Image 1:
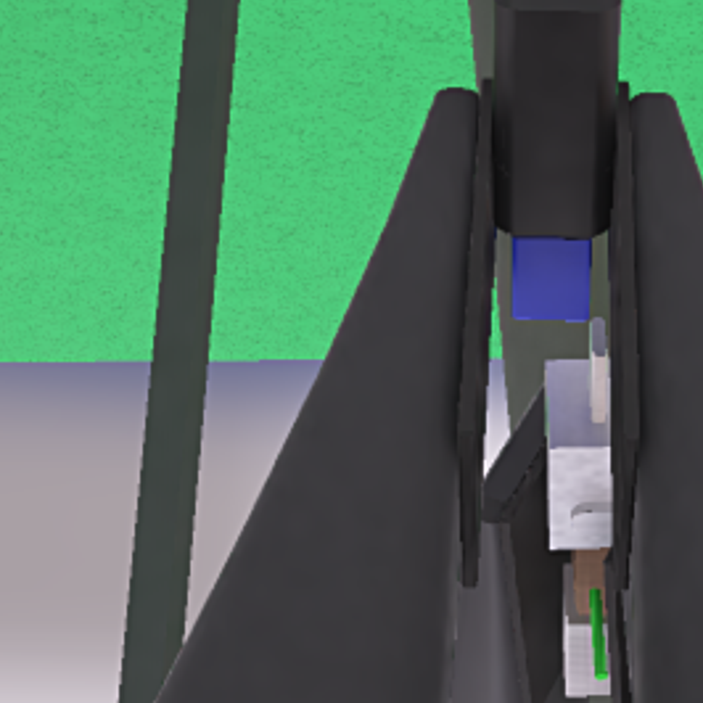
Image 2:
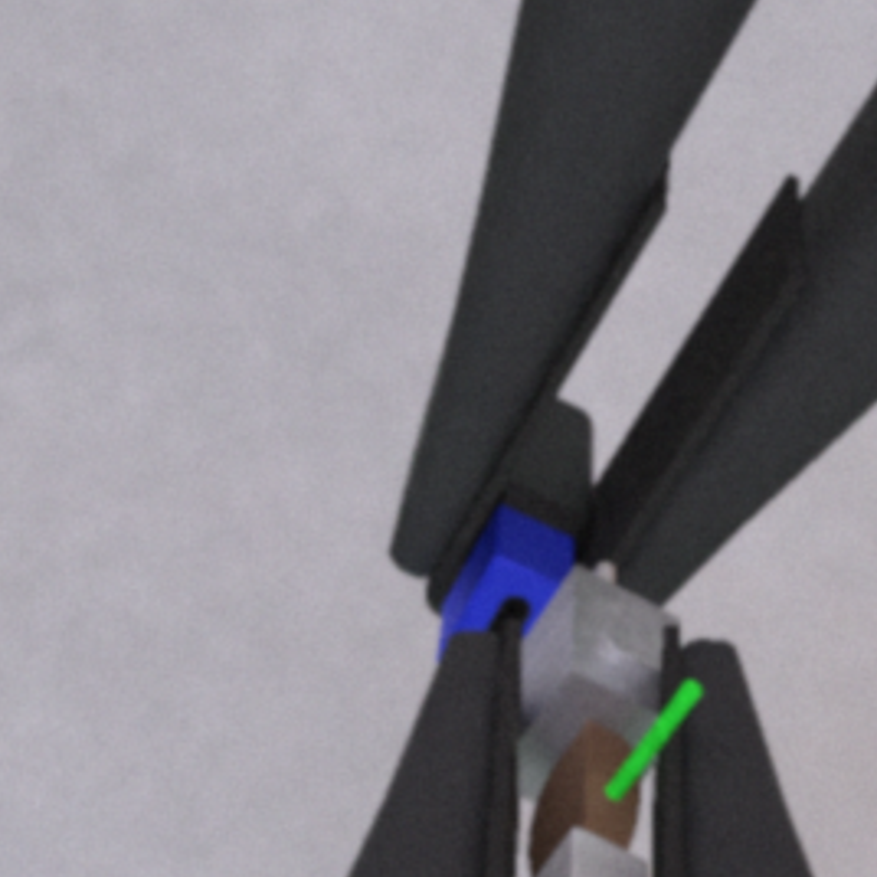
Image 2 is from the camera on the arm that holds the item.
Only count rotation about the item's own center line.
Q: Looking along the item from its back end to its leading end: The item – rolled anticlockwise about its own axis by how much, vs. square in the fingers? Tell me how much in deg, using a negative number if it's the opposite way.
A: -29.0
